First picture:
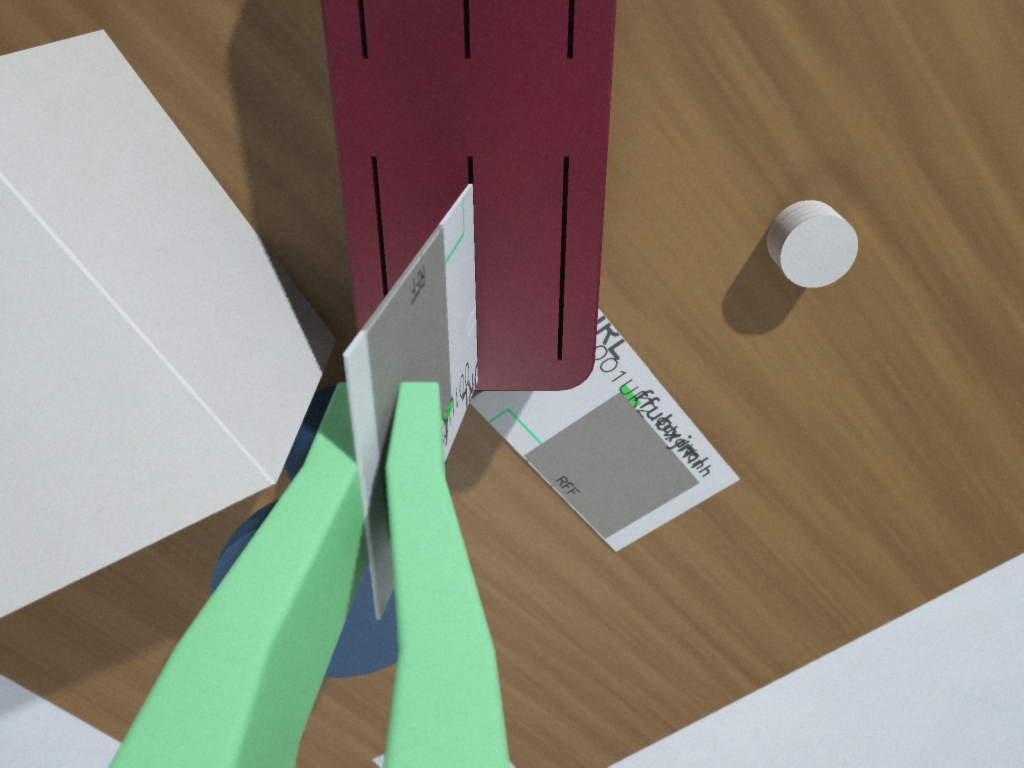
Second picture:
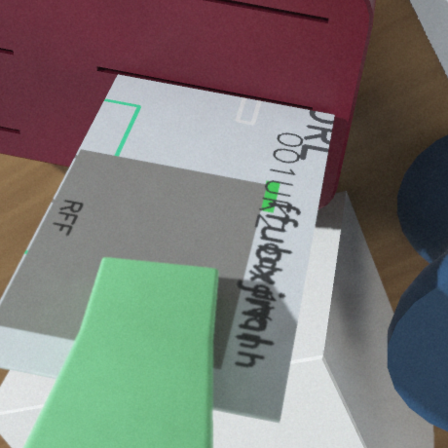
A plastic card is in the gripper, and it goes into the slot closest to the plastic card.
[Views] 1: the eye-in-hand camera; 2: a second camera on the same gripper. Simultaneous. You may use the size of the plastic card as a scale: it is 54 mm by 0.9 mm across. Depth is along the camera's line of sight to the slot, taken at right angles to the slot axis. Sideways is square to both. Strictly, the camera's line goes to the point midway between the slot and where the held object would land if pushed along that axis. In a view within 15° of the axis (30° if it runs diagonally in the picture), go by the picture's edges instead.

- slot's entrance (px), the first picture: (473, 265)
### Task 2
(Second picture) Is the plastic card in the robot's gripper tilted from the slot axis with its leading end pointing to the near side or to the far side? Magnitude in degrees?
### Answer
near side, 9 degrees
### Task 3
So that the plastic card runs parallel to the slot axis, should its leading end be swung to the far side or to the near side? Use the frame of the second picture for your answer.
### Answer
far side
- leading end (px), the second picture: (225, 95)
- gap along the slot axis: 1.5 mm
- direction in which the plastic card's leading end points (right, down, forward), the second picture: [0.16, -0.73, 0.67]
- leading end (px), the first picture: (473, 288)
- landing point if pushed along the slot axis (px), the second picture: (227, 92)
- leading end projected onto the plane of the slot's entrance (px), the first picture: (474, 286)
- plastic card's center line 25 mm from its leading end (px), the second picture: (203, 161)
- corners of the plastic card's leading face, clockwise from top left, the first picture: (469, 189), (473, 189), (477, 376), (474, 376)
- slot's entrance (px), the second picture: (204, 89)
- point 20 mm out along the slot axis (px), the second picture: (184, 127)
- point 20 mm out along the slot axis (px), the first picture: (469, 297)
